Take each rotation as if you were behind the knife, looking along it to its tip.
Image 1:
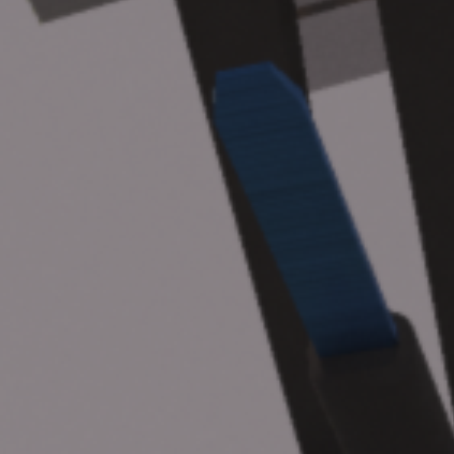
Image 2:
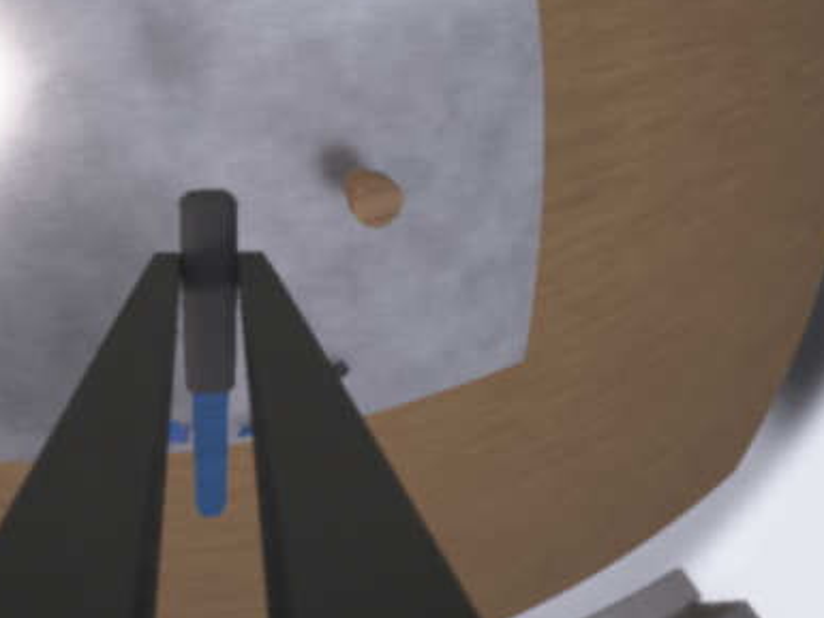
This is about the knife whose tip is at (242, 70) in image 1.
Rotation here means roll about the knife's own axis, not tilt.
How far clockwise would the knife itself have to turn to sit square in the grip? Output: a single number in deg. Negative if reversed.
6.1
